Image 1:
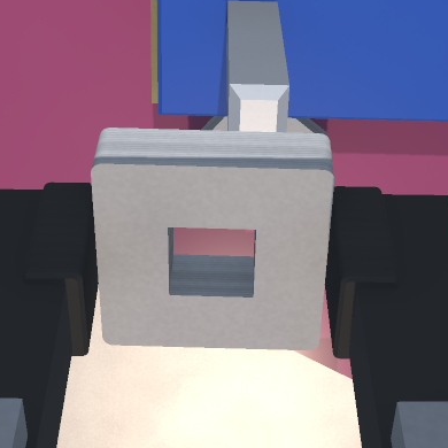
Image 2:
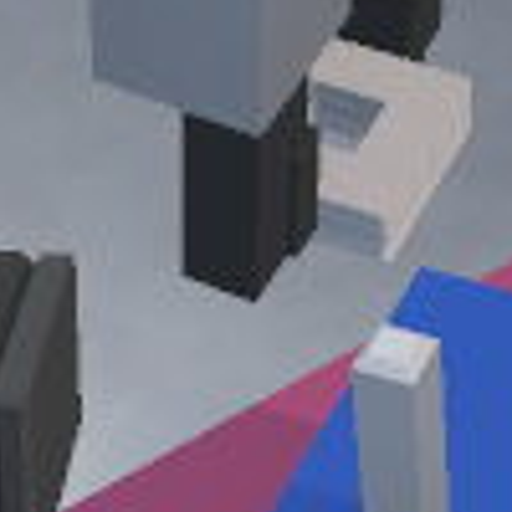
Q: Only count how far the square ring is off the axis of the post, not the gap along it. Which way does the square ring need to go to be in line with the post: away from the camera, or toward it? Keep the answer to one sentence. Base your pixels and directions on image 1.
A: It needs to go away from the camera.
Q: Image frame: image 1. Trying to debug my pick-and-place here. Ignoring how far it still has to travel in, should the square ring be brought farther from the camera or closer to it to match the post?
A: Farther
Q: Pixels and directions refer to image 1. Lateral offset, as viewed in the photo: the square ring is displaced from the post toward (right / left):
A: Left
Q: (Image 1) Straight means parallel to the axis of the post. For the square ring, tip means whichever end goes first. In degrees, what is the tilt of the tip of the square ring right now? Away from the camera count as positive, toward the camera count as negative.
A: -4.8°
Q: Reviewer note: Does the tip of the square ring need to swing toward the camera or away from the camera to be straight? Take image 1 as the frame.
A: The tip needs to swing 4.8° away from the camera.
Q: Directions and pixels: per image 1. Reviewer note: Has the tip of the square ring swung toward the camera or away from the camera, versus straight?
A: The tip has swung 4.8° toward the camera.
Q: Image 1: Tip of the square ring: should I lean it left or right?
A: Left.
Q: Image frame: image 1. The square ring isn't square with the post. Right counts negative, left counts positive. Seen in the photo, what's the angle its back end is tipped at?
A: 1.8°
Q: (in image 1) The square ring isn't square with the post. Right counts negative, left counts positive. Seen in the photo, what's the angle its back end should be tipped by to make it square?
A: -1.8°
